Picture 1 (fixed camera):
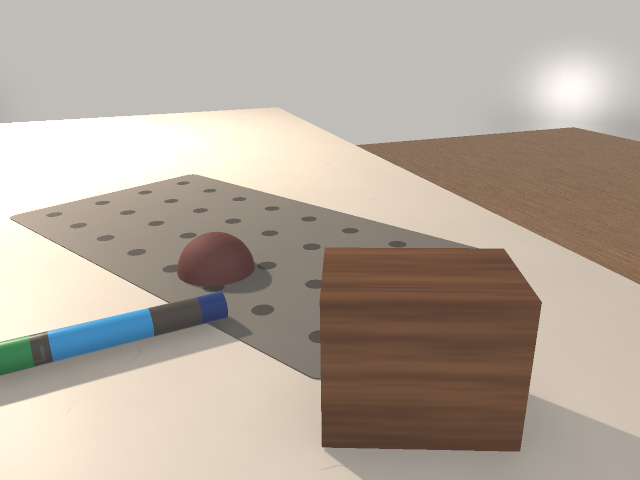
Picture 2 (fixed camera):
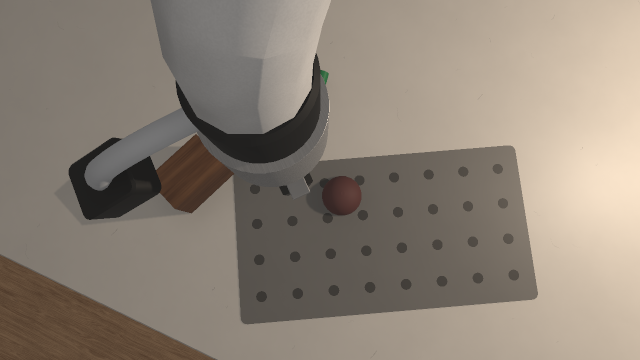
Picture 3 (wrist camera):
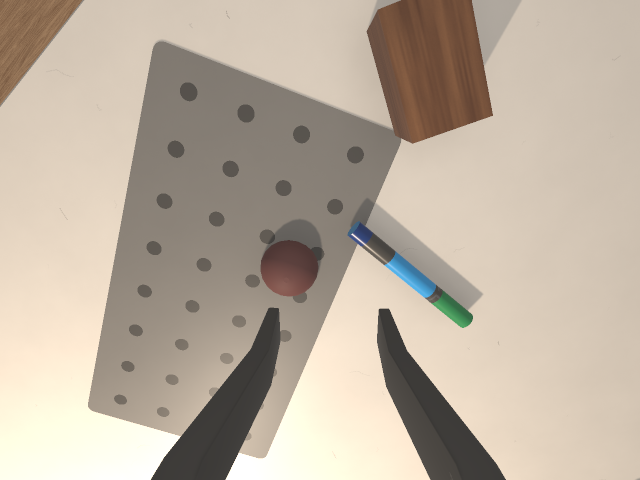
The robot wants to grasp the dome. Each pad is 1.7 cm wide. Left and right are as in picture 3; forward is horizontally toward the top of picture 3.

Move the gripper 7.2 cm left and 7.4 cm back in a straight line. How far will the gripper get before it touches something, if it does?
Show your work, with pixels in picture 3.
Path of the gripper's tip: (328, 325) to (184, 450)
Height above the table: 17.2 cm to 17.2 cm
Nothing is in the way.
Answer: All the way
